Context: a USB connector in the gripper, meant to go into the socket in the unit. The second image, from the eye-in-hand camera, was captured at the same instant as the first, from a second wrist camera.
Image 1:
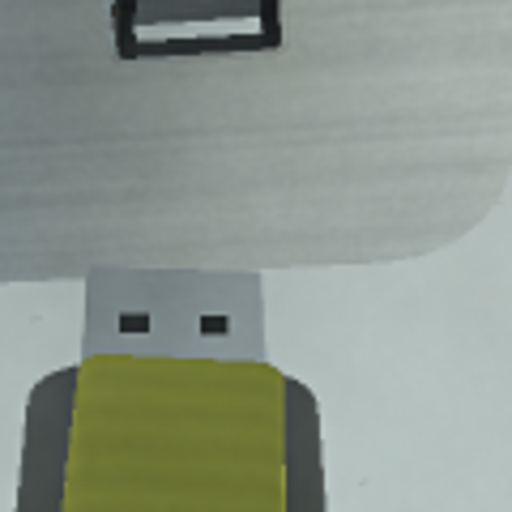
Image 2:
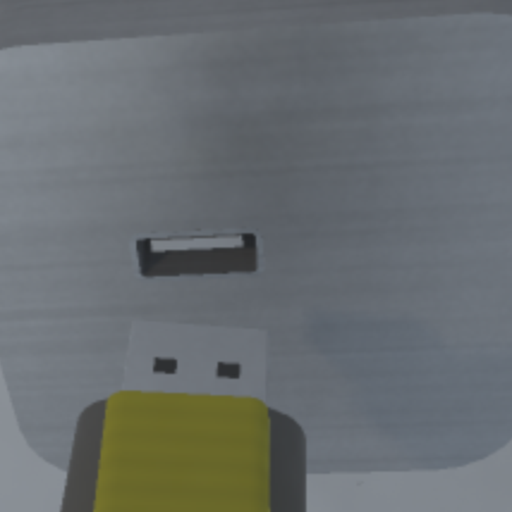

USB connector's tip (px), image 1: (173, 291)
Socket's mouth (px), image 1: (196, 24)
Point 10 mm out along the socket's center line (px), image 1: (193, 102)
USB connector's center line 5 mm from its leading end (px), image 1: (173, 341)
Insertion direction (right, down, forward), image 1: [0.03, -0.76, 0.65]
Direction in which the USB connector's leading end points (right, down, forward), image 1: [0.01, -0.76, 0.65]
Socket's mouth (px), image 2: (197, 255)
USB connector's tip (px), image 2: (199, 342)
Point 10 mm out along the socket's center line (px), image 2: (193, 317)
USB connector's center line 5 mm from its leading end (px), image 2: (196, 381)
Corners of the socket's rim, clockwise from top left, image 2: (135, 238), (255, 232), (258, 271), (141, 277)
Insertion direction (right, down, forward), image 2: [0.05, -0.75, 0.65]
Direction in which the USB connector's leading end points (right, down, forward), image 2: [0.07, -0.75, 0.65]
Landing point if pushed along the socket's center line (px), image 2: (207, 197)
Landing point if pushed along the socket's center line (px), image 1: (182, 106)
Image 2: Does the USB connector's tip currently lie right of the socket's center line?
Yes
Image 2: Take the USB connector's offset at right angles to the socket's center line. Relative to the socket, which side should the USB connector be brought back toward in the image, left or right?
Left
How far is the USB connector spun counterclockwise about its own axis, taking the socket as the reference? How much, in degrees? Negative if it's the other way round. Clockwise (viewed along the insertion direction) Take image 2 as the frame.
-8
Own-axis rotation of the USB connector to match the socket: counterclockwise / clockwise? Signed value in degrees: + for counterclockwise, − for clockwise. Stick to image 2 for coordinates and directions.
8
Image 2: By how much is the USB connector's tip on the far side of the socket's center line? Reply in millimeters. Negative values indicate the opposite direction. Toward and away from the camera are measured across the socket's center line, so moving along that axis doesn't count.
-7.3
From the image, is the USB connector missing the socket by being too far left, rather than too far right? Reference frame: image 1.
Yes
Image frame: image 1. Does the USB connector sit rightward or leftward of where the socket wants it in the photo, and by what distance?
Leftward, 0.8 mm
